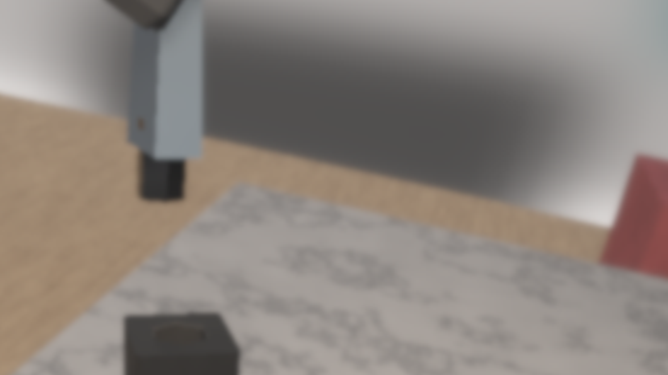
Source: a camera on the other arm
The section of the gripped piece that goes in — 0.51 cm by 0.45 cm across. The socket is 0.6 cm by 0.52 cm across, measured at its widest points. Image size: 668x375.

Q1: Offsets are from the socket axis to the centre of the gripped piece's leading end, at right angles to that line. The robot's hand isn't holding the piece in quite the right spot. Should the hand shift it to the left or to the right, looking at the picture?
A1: It should shift it to the right.
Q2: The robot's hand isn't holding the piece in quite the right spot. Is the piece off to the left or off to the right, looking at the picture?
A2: It's off to the left.
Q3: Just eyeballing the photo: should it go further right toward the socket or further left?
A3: It should go further right.
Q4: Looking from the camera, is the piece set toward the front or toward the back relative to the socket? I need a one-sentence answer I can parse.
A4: It is set toward the back.
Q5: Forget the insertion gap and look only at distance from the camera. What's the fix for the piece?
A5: Move it toward the camera.
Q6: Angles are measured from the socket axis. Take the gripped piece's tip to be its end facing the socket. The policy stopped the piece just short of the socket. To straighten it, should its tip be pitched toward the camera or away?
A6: Its tip should be pitched away from the camera.
